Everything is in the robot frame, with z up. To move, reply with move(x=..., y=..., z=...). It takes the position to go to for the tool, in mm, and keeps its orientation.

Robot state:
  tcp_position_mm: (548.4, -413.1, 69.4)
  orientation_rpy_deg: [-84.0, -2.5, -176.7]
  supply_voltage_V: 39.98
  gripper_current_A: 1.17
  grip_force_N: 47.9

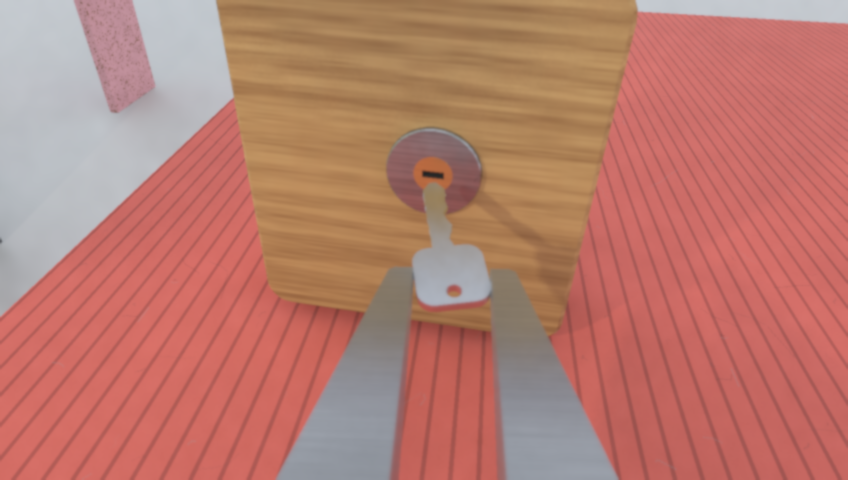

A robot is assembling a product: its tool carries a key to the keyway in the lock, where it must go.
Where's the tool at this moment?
(548.4, -413.1, 69.4)
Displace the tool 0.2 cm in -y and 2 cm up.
move(x=548.4, y=-415.1, z=89.4)
